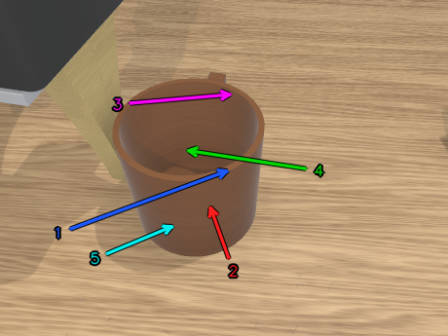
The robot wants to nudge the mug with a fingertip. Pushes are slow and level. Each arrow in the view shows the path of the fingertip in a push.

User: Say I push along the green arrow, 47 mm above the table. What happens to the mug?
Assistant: It slides along with almost no turn.

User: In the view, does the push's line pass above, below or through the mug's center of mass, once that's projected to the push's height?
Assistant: Through it

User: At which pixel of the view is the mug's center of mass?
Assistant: (197, 168)

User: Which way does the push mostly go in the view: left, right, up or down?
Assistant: left
